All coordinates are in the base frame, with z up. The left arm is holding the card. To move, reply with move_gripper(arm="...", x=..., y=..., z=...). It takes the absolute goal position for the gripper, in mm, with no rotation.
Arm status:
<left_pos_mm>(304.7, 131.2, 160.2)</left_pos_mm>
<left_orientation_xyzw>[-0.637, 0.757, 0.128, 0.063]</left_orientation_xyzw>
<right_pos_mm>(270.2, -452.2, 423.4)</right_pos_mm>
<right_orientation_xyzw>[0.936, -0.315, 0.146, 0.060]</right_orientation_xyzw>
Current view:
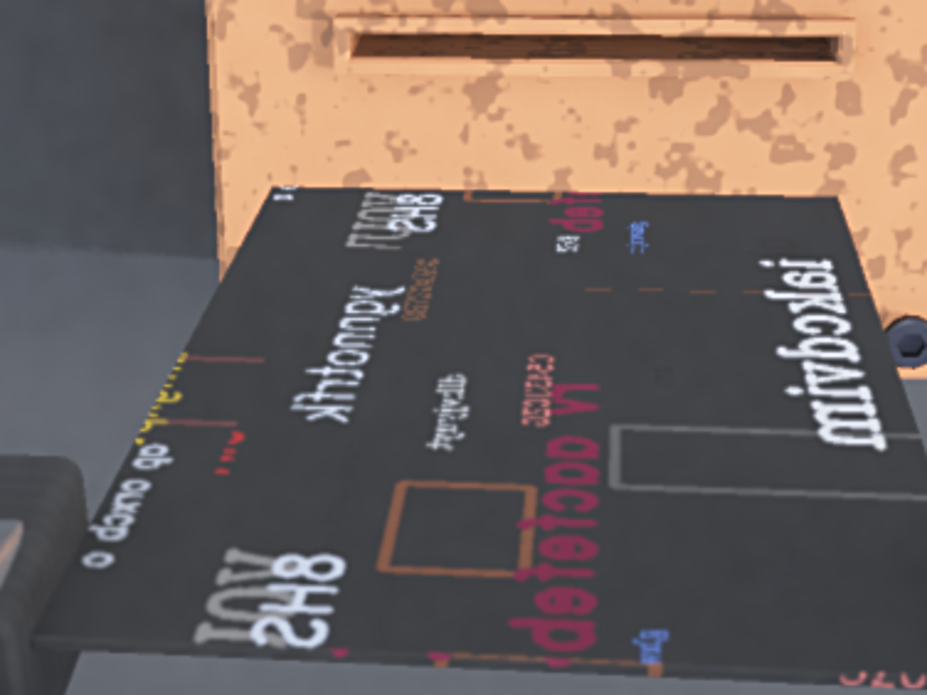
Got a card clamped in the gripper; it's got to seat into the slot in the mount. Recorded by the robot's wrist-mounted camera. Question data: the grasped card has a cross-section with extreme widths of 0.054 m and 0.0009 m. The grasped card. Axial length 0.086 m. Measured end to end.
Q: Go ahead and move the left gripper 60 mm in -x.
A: move_gripper(arm="left", x=244.7, y=131.2, z=160.2)
